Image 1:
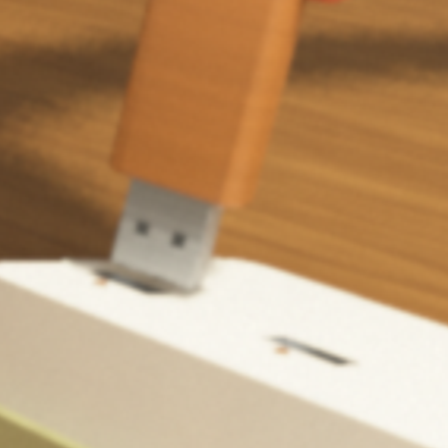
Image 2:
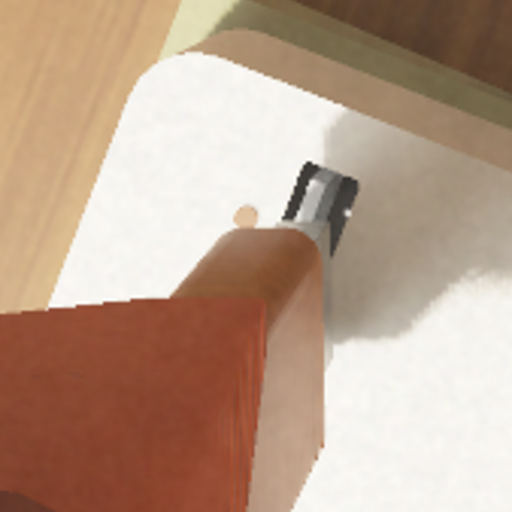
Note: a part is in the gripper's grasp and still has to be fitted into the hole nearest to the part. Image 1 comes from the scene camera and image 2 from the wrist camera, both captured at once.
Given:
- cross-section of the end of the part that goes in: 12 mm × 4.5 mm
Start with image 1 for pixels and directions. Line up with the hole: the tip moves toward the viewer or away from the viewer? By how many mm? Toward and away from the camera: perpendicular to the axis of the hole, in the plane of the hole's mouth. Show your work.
Image 1: tip at x=156, y=273, hole at x=128, y=283
Image 2: tip at x=305, y=290, hole at x=306, y=241
Let g be the gap along the axis, d the offset away from image 1's camera, and s the offset to the right in image 1
s ≈ 3.4 mm
In image 1 it looks 1.9 mm out along the axis: 0.98 g + 0.2 d = 1.9
In image 2 it looks 3.0 mm out along the axis: 0.3 g - 0.85 d + 0.44 s = 3.0
Solving: g = 2.1 mm, d = -1.0 mm
Final answer: 1.0 mm away

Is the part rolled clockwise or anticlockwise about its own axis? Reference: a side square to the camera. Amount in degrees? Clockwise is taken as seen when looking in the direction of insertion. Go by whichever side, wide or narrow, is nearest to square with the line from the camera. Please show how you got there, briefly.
Across its tip, its midline runs from x=117, y=259 to x=197, y=287
Square to the camera, that would run from x=112, y=262 to x=200, y=284
So it's rolled about 21° clockwise
Final answer: 21 degrees clockwise

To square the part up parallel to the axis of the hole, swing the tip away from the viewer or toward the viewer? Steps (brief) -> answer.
If it were straight, the part would be seen about 79° from end-on
It's seen about 76° from end-on
Its rear end leans 79 - 76 = 3° toward the viewer, so its tip points away from the viewer
Final answer: Toward

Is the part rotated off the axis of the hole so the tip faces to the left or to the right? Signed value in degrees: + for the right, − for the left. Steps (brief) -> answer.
Tip at x=156, y=273
30 mm back along its center line: x=214, y=48
If it were straight, that would be at x=197, y=44
The difference has a component of 16.7 px to the right
At about 7.92 px/mm, that's 16.7 / 7.92 = 2.1 mm
Its rear end leans asin(2.1 / 30) = 4° that way, so its tip points to the left
Final answer: -4

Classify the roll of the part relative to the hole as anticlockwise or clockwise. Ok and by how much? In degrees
21 degrees anticlockwise
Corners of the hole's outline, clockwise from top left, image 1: x=83, y=272, x=110, y=271, x=175, y=295, x=147, y=296
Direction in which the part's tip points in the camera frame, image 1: [-0.21, 0.90, 0.39]
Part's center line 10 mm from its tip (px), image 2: x=275, y=336
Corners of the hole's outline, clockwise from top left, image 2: x=304, y=159, x=362, y=181, x=307, y=322, x=250, y=300
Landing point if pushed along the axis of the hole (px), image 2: x=310, y=283
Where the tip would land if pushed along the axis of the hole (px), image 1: x=153, y=289

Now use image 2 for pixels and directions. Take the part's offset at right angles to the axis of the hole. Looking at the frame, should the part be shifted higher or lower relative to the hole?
Higher

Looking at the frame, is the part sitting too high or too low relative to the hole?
Too low
